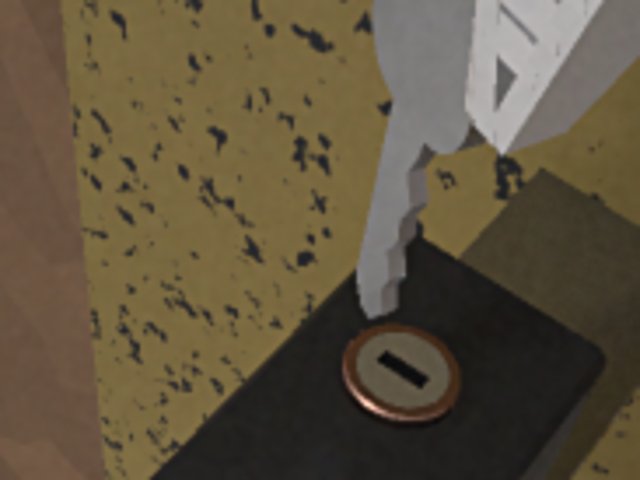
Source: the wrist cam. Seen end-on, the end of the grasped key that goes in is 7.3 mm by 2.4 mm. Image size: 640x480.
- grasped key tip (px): [373, 310]
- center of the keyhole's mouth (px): [403, 369]
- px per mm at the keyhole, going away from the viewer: 5.4
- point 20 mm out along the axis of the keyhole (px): [438, 255]
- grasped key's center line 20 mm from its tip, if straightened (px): [407, 177]
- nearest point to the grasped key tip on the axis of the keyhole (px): [422, 308]
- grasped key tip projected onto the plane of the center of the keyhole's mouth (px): [357, 371]
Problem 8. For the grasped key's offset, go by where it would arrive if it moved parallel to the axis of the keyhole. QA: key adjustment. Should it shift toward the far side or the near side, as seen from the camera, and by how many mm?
Far side, 3 mm
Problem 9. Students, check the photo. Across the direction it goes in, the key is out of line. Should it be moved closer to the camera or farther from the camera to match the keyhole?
Farther
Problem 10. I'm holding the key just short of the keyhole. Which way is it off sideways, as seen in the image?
Left.
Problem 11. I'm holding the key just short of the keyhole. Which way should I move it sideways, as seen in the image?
Right.
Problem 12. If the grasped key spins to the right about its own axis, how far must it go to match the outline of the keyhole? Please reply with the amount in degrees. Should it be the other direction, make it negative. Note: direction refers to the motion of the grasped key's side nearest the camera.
28
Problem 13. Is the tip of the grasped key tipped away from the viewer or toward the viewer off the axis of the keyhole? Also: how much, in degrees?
2 deg away
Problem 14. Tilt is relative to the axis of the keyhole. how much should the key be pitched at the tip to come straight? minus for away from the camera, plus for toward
+2°
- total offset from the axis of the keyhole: 7 mm
